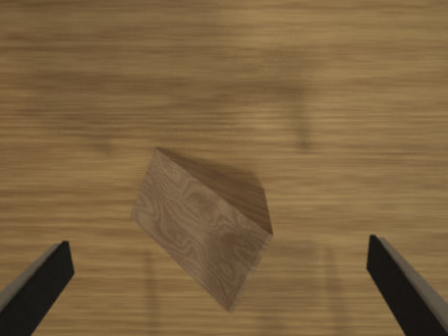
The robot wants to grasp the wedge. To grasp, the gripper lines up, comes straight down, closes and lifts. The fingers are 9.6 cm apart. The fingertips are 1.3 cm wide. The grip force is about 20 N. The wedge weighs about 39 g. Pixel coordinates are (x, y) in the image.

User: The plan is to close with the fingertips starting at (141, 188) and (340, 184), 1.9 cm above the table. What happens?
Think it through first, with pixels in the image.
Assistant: Way in: clear.
The fingers overlap it by 1.7 cm from their tips.
They meet a corner or a slope.
That's too steep for friction to hold.
Answer: It slips out of the fingers as they lift.
